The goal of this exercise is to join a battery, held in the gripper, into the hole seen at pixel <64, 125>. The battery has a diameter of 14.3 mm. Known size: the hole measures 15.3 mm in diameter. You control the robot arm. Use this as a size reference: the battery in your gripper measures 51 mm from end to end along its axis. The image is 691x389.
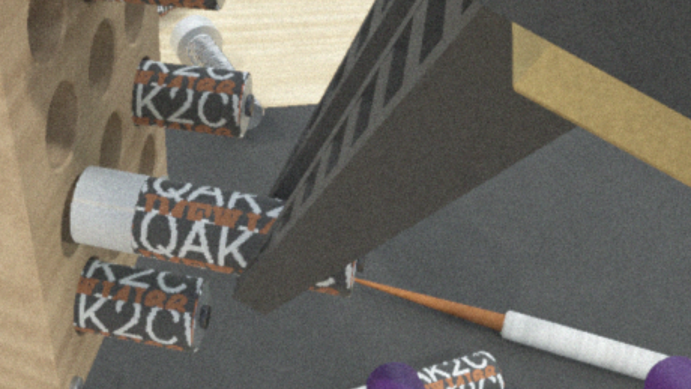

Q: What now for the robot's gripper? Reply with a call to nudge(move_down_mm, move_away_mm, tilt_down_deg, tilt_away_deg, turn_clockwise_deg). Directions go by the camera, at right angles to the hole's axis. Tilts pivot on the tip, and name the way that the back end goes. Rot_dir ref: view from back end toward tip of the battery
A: nudge(-13.3, -12.4, -2, 0, 0)
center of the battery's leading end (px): [83, 203]
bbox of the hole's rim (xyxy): [46, 80, 80, 169]
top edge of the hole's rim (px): [70, 81]
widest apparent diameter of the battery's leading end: 77 px
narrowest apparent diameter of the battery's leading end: 25 px
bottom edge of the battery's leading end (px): [76, 241]
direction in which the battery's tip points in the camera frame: [-0.96, -0.17, 0.24]
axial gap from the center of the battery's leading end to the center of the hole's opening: 1.2 mm
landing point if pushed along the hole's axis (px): [76, 202]
